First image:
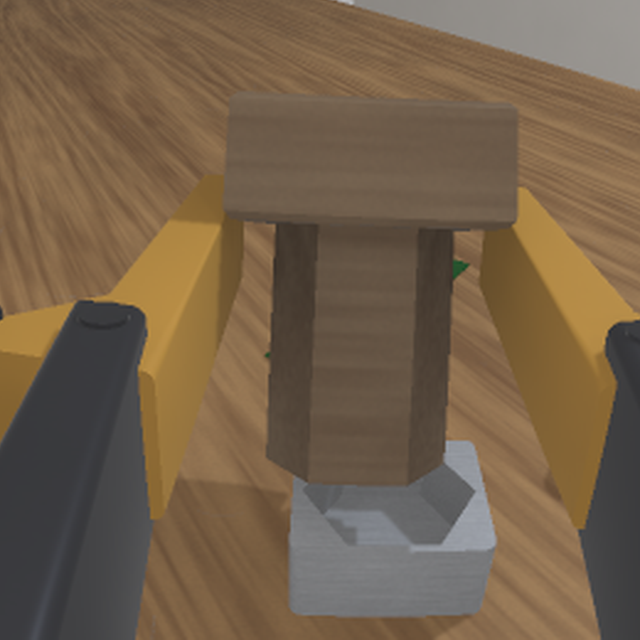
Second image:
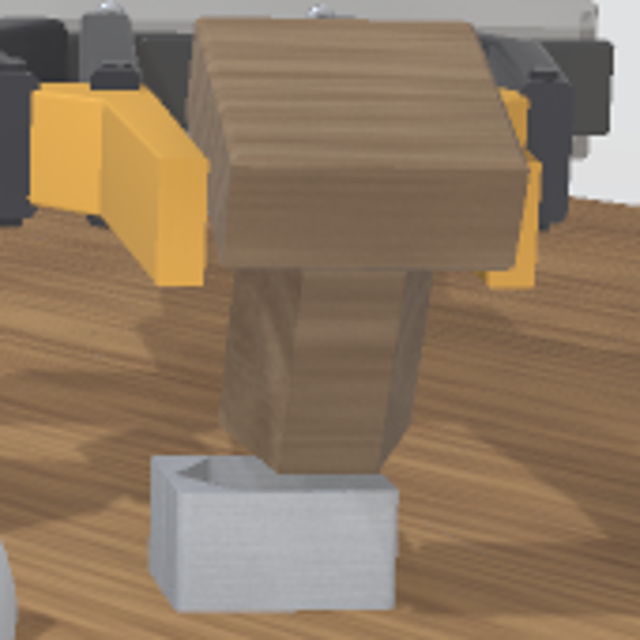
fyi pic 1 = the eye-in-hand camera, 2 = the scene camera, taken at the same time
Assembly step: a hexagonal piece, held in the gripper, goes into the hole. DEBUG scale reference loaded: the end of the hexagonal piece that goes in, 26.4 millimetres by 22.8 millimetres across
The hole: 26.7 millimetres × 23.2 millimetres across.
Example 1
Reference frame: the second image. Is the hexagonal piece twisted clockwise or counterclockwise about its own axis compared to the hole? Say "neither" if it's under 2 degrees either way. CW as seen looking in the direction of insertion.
neither
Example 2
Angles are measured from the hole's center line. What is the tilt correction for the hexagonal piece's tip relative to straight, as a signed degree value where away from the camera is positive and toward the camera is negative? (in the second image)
-25°
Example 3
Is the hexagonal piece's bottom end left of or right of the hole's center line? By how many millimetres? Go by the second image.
Right, 5 mm
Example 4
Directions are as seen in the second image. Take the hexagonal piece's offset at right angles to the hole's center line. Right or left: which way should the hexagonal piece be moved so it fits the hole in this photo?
left
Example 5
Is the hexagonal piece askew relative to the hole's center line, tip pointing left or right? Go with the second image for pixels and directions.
Left
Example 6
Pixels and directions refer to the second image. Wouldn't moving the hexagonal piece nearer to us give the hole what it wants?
Yes
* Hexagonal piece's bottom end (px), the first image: (355, 462)
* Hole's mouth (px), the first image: (389, 492)
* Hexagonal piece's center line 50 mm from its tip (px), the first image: (369, 131)
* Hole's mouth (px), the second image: (272, 473)
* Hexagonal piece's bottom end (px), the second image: (314, 424)
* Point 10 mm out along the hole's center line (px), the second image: (274, 399)
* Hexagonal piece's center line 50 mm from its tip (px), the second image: (356, 100)
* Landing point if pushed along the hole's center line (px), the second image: (313, 472)
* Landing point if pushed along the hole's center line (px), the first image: (353, 493)
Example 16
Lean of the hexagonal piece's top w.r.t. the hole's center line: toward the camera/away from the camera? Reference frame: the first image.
Away
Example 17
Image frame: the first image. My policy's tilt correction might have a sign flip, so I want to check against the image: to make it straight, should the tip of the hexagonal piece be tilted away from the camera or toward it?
The tip should be tilted away from the camera.
